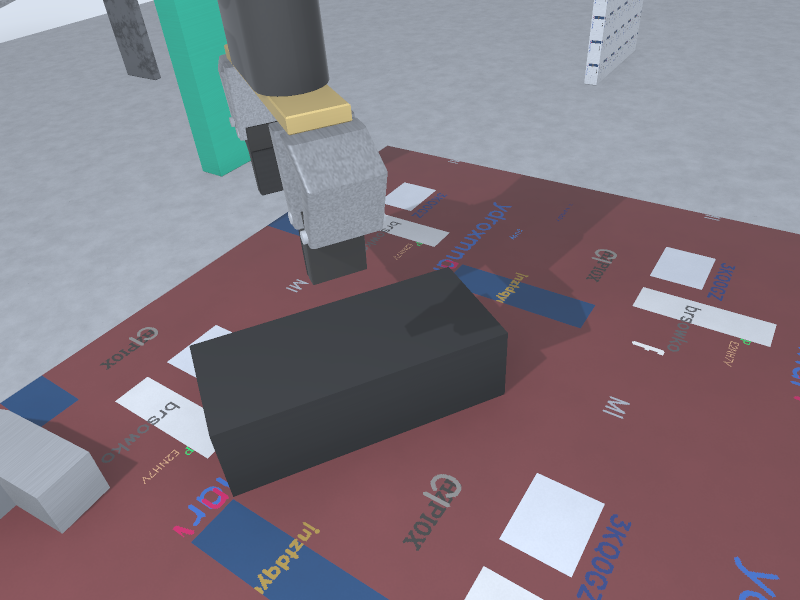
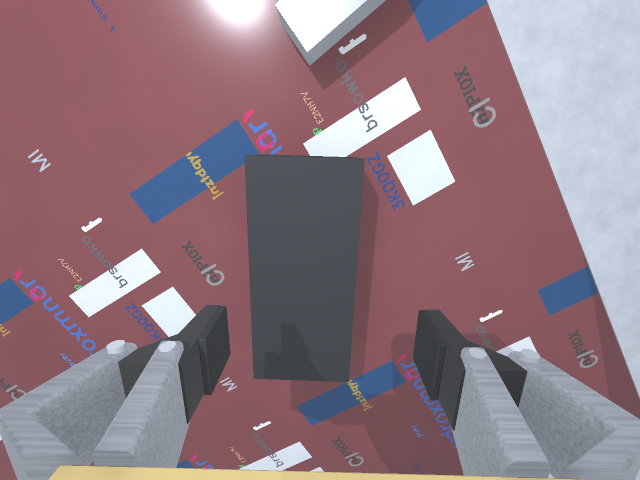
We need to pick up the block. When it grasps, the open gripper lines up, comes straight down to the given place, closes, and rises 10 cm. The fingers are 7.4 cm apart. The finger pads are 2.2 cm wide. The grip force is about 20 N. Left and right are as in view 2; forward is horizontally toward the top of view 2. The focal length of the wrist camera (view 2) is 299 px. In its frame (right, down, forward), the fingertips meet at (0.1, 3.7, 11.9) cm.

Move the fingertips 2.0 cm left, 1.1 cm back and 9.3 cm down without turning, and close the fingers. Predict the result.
A finger hits the block on the way in.
